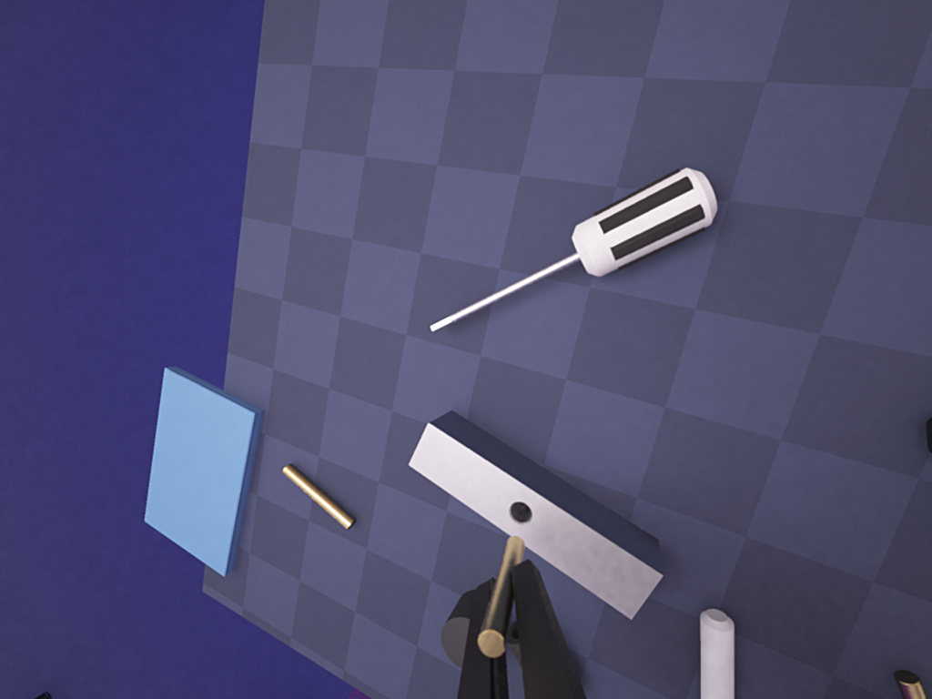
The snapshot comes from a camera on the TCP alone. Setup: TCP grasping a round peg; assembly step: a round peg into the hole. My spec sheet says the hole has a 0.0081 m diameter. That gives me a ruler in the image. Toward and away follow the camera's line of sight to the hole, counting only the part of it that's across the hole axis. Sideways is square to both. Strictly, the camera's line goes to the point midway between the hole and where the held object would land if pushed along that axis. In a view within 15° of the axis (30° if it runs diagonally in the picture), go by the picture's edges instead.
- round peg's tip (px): [515, 544]
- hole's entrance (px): [520, 513]
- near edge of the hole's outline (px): [524, 504]
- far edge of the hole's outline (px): [516, 521]
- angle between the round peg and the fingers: 22 degrees
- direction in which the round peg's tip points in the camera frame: [0.21, -0.01, 0.98]
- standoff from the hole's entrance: 15.3 mm
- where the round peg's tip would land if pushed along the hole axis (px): [526, 523]
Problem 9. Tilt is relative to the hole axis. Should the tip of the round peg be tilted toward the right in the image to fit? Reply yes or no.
yes
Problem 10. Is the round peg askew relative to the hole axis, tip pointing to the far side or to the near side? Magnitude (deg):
far side, 8 degrees
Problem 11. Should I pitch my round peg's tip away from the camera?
No.
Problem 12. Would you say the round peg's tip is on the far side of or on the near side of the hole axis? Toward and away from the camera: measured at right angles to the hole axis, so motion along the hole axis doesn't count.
far side
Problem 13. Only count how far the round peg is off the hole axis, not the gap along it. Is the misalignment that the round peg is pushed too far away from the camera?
Yes
